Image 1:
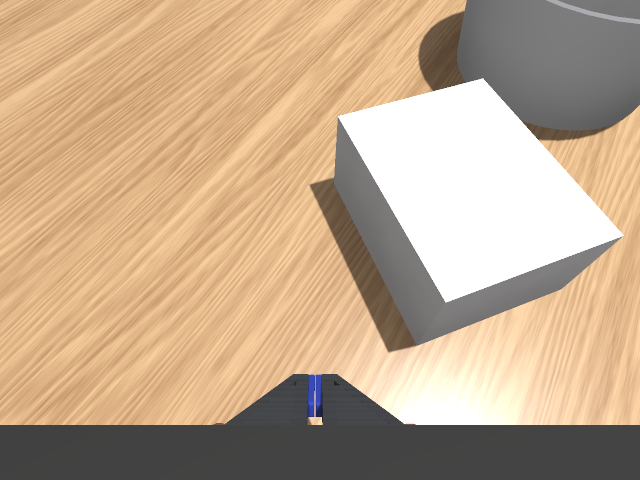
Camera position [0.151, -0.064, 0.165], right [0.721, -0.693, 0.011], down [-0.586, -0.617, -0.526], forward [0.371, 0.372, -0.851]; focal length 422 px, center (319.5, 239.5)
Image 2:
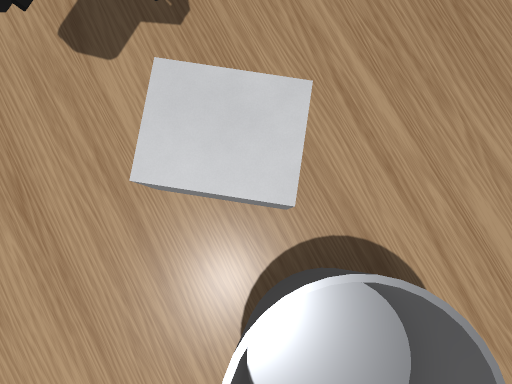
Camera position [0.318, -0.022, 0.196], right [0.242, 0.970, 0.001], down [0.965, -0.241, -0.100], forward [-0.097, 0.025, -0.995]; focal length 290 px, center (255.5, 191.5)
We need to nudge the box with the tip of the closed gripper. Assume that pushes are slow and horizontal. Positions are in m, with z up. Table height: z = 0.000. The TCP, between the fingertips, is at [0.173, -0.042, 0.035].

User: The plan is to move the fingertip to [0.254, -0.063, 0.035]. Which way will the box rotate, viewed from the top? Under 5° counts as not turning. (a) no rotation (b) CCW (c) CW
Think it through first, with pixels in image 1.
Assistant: The push goes from [315, 380] to [523, 261].
In image 1, it goes mostly right.
The center of mass is at [451, 204]. Projected to the push's height, it's at [461, 184].
The push's line passes below the center of mass.
Pushing right, below the center of mass, turns it counterclockwise.
Answer: b
